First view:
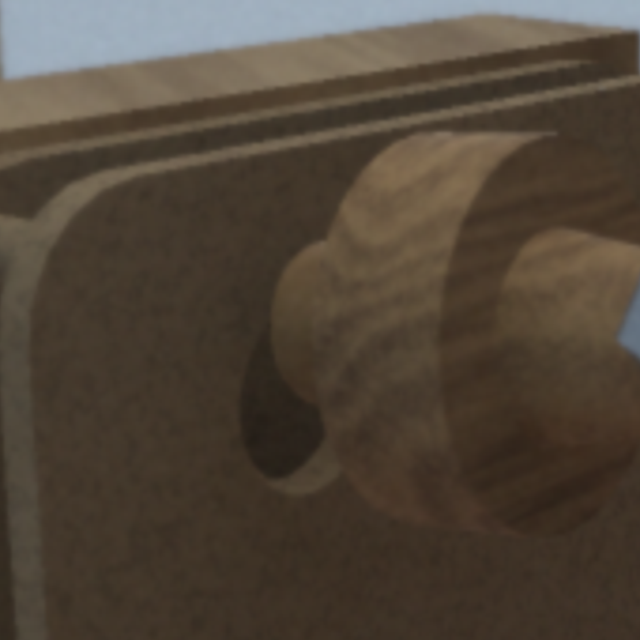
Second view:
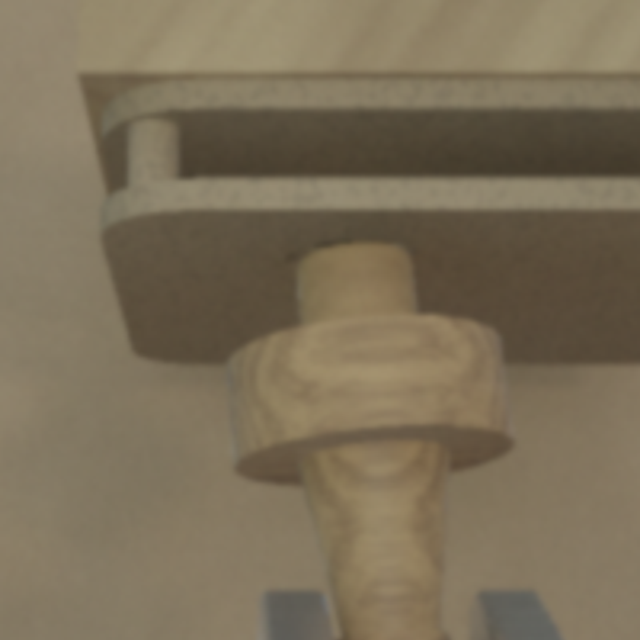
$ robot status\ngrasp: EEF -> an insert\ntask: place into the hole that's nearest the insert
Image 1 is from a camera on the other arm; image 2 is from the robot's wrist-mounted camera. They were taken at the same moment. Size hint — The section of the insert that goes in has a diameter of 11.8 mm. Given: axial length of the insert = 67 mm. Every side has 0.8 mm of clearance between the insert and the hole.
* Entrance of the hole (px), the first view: [308, 397]
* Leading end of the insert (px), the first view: [320, 323]
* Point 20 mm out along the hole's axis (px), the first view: [526, 443]
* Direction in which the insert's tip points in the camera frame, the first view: [-0.87, -0.10, 0.49]
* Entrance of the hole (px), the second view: [352, 259]
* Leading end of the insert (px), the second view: [353, 262]
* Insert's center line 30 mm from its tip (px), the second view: [383, 560]
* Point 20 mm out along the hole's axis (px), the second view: [357, 448]
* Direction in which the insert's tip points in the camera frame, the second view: [-0.07, -0.94, 0.33]
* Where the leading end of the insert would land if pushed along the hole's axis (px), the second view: [352, 244]
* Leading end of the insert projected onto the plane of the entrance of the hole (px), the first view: [301, 319]

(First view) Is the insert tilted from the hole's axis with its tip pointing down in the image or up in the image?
Down

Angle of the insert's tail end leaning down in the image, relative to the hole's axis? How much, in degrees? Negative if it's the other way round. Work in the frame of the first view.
-5.9

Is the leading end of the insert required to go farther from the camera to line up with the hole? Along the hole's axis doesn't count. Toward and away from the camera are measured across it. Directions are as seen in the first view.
Yes

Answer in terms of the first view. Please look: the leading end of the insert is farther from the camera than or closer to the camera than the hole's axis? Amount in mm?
Closer, 2.4 mm

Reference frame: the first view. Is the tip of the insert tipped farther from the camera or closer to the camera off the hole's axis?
Closer
